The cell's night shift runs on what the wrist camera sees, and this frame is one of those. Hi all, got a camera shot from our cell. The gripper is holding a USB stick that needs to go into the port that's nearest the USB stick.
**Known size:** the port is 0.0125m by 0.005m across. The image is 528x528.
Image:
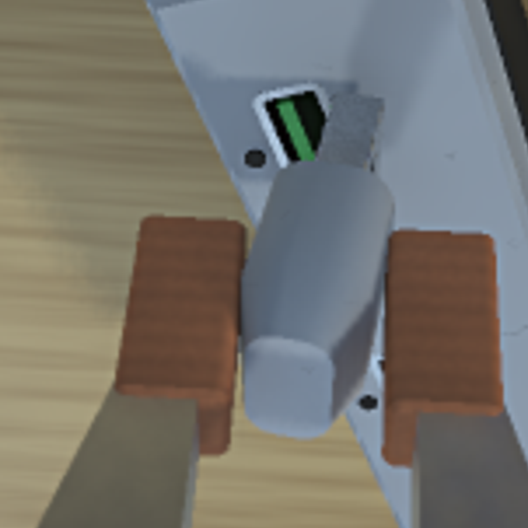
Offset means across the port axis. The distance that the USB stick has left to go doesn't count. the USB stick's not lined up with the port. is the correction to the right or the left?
to the left
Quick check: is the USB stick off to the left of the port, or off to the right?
It's off to the right.
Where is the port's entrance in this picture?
(309, 145)
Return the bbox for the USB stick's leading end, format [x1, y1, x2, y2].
[329, 89, 386, 198]
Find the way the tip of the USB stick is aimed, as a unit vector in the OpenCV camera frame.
[0.20, -0.69, 0.70]
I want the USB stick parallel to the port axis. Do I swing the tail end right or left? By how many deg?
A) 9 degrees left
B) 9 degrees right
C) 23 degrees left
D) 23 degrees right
B
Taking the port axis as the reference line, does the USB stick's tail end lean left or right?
left
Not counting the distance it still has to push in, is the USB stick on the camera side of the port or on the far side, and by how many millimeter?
On the camera side, 2.0 mm.
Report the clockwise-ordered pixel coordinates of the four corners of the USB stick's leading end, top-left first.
(335, 89), (386, 97), (376, 198), (329, 190)
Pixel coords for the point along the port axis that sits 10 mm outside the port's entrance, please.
(304, 221)
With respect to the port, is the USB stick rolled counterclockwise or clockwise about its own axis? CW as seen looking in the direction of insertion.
clockwise
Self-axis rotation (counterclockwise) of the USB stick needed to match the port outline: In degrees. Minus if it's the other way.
20
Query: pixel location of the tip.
(356, 145)
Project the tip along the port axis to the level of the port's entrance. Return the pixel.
(357, 131)
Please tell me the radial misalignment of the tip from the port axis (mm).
4.7 mm
